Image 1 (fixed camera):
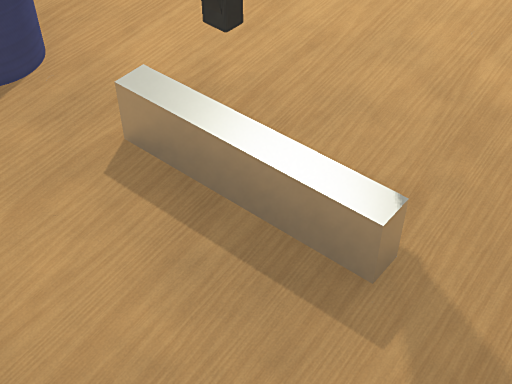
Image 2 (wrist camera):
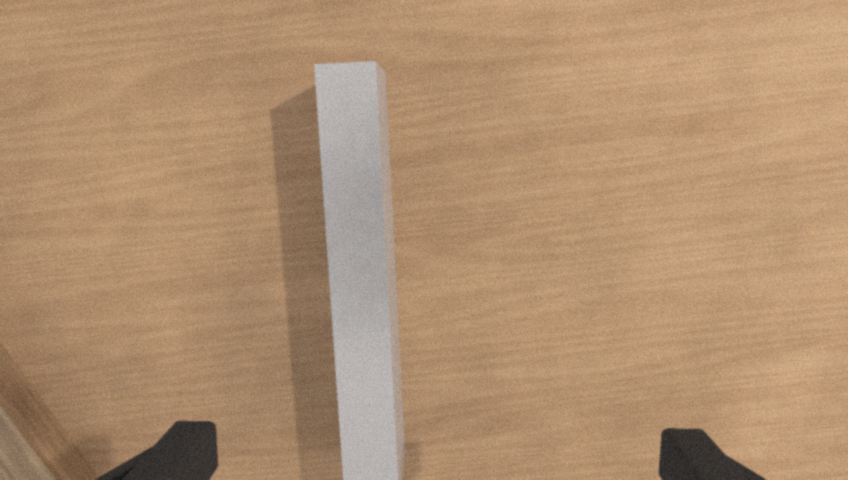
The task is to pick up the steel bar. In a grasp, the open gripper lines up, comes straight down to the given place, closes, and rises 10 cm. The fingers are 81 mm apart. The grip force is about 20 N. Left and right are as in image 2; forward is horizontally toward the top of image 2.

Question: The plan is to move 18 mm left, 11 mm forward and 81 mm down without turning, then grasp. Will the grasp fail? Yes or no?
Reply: No

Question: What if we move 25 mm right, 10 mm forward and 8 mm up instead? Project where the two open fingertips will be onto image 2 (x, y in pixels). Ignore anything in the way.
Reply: [345, 411] and [831, 419]

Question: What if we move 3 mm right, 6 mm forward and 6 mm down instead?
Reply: [242, 399] and [667, 405]
